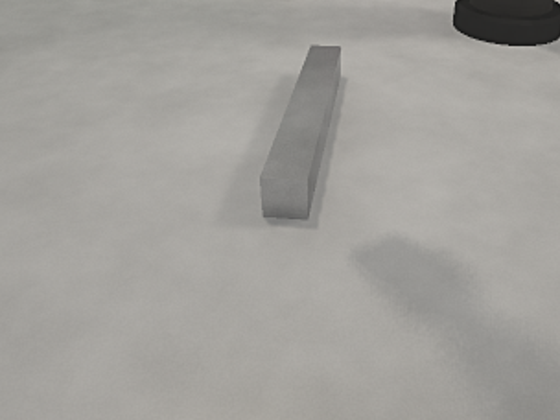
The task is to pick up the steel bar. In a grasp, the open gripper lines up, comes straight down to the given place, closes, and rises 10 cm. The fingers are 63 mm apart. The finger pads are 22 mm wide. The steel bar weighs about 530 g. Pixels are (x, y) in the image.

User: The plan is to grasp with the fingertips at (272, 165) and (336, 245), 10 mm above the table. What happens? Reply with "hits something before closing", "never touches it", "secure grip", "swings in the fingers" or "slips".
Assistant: hits something before closing
